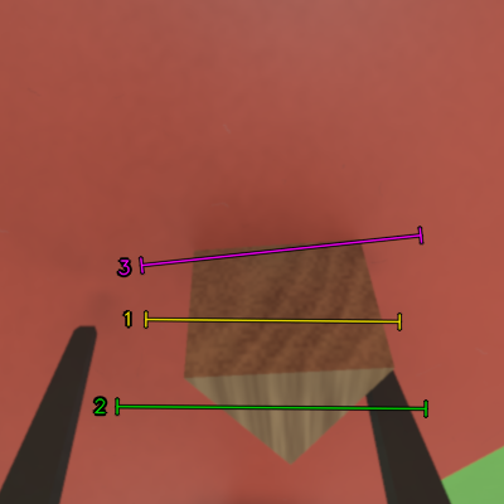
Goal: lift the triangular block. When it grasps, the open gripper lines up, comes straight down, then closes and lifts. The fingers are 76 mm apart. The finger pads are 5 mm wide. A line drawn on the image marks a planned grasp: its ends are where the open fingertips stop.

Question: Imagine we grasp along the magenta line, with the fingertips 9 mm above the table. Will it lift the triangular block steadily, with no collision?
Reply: No
